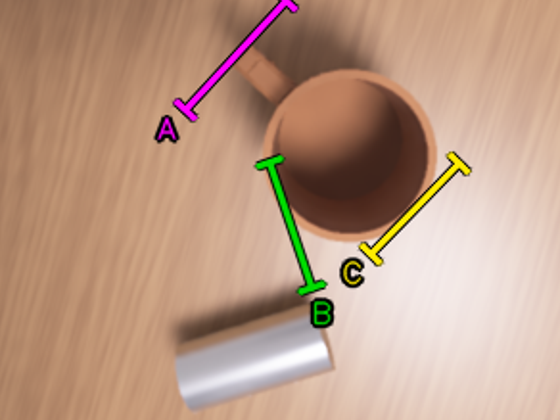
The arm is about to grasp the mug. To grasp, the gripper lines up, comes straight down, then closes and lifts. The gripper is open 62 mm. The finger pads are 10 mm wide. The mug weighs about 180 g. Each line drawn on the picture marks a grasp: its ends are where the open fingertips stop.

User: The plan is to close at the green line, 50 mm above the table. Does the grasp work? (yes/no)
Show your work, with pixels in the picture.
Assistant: Open fingertips: [269, 162] and [311, 287]
Way in: a finger hits the mug at [265, 170].
Answer: no
